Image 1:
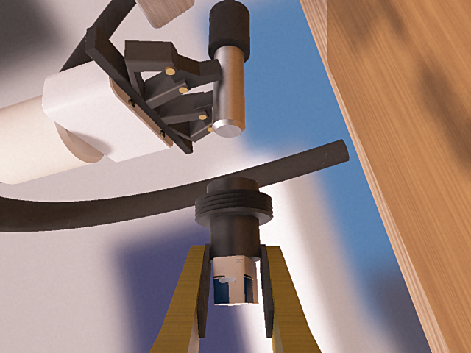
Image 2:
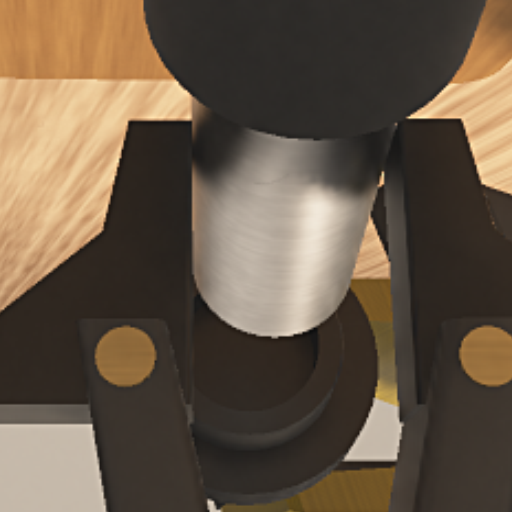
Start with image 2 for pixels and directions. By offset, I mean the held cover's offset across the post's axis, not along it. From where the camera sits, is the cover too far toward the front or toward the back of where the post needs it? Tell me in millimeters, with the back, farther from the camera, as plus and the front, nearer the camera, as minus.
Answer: +2 mm

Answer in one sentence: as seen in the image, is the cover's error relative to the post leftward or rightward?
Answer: Its error is leftward.

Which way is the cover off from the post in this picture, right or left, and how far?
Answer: Left, 2 mm

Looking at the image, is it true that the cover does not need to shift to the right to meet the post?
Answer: No

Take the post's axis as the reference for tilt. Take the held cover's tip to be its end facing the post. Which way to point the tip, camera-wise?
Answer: Away from the camera.
